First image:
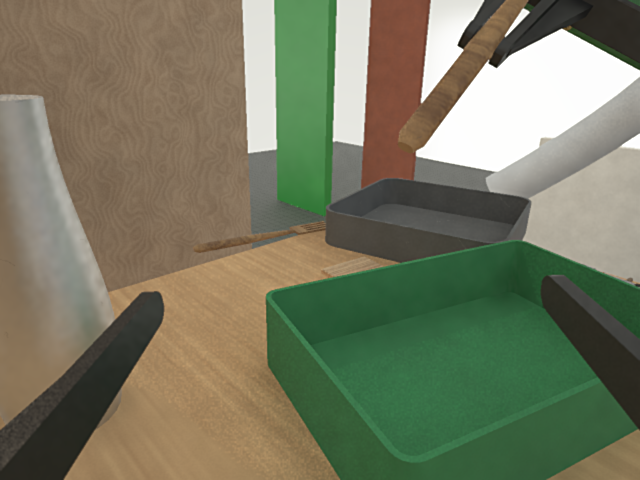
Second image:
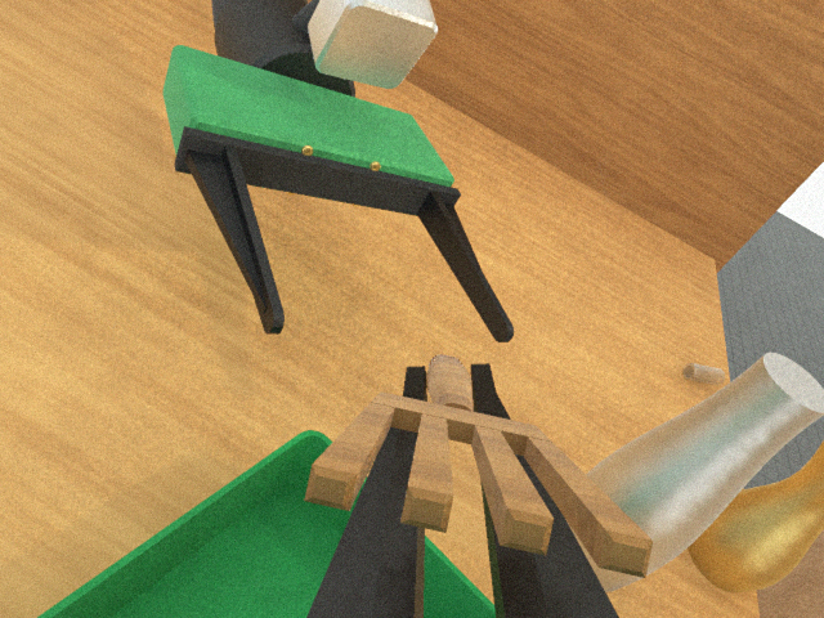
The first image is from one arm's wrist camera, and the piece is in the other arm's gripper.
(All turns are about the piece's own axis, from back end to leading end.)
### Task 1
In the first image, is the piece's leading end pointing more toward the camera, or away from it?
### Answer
Toward
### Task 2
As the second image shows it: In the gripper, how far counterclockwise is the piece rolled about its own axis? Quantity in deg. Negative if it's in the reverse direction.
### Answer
-14
